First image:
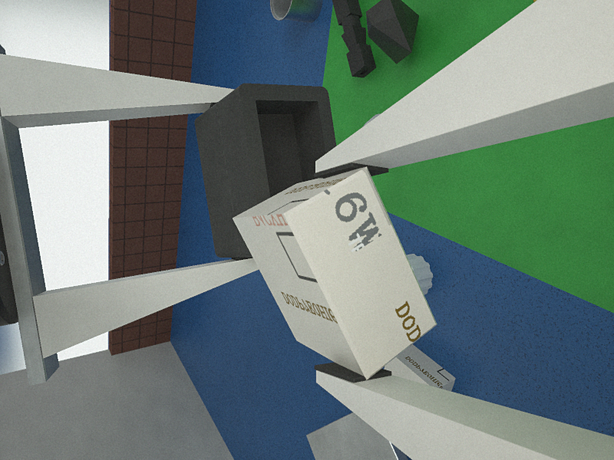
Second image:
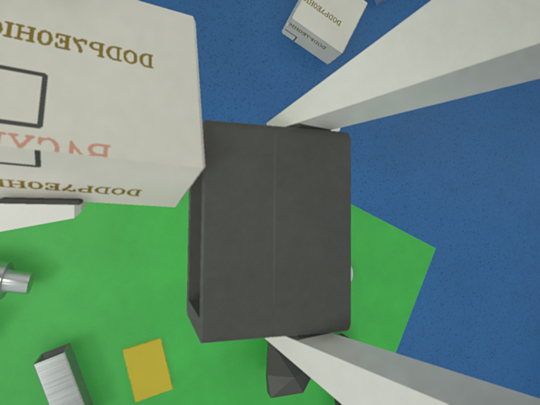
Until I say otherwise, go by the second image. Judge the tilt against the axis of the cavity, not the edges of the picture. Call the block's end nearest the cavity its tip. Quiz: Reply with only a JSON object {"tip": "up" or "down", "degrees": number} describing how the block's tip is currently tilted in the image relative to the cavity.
{"tip": "down", "degrees": 3}
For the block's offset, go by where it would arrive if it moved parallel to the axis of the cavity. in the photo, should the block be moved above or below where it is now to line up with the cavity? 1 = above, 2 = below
2
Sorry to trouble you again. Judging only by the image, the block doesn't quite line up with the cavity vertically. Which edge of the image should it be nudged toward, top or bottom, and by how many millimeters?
Bottom, 35.0 mm
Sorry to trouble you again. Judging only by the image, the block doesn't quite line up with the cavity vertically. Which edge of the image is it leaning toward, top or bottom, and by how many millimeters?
Top, 35.0 mm
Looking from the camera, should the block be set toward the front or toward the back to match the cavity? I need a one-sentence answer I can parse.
It should be set toward the back.
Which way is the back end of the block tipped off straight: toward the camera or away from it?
The back end is tipped toward the camera.
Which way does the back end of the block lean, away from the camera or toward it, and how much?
Toward the camera, 9 degrees.
